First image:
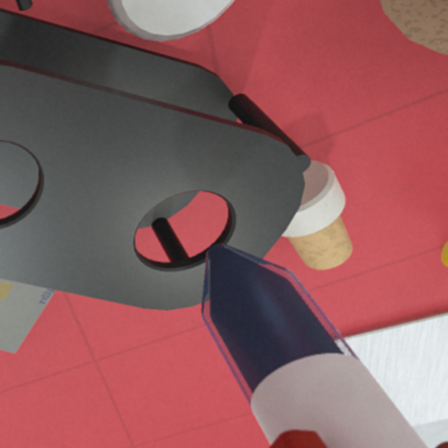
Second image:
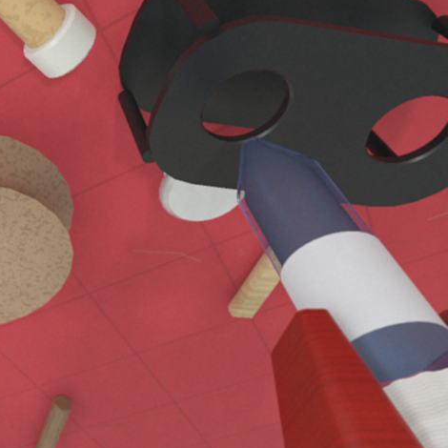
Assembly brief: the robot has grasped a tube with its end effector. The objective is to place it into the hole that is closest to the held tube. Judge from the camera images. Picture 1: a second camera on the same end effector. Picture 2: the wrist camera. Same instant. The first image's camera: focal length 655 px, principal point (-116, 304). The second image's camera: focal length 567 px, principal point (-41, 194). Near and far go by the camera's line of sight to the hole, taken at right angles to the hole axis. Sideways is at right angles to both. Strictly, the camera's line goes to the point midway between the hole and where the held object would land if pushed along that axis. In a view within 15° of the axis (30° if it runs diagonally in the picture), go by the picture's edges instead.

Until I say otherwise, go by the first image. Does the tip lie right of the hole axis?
Yes

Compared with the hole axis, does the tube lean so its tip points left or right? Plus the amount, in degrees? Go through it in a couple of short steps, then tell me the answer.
Tip at (217, 251)
50 mm back along its center line: (336, 435)
If it were straight, that would be at (336, 435)
The difference has a component of 0.0 px left
At about 7.01 px/mm, that's 0.0 / 7.01 = 0.0 mm
Its back end leans asin(0.0 / 50) = 0° that way
=> 0°
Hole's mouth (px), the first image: (184, 233)
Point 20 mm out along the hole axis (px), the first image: (216, 286)
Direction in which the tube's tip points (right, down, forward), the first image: [0.00, -0.65, 0.76]
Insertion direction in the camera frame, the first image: [0.00, -0.65, 0.76]
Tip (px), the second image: (250, 144)
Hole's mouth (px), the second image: (246, 108)
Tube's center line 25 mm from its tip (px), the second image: (295, 211)
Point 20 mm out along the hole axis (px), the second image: (278, 154)
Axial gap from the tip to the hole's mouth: 11.5 mm
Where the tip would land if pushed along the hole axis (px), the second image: (234, 119)
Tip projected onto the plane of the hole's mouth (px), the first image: (198, 222)
